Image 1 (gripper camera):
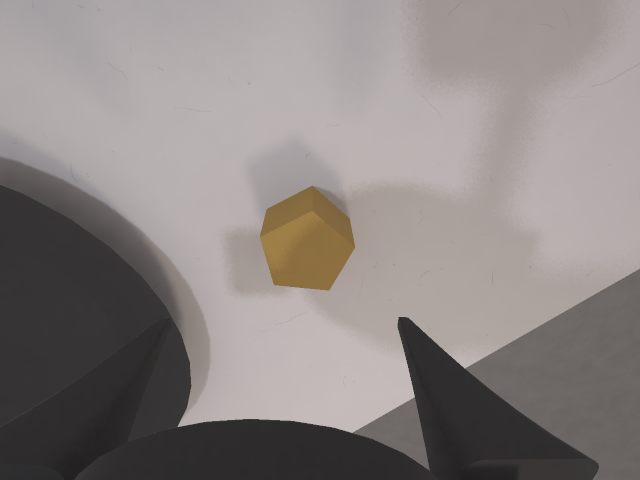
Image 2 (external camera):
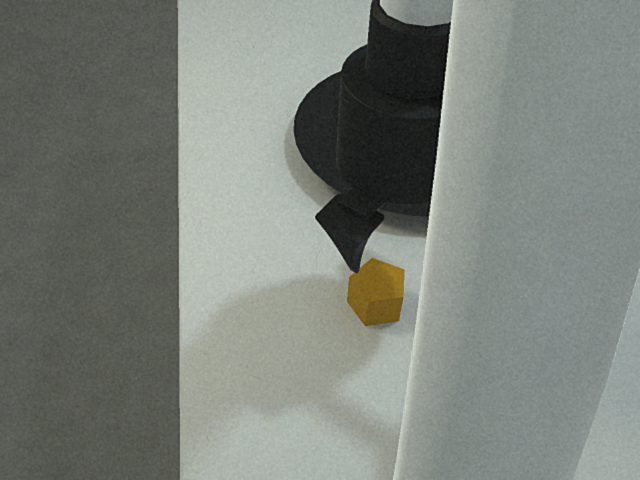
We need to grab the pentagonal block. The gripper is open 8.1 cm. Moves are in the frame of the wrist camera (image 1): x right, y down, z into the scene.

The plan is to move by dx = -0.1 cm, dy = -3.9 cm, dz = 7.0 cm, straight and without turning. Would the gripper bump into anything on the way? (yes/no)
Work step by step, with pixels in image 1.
Path of the gripper's tip: (285, 322) to (294, 221)
Height above the table: 7.2 cm to -0.8 cm
After 7.2 cm, a finger hits the table at (376, 225).
Answer: yes
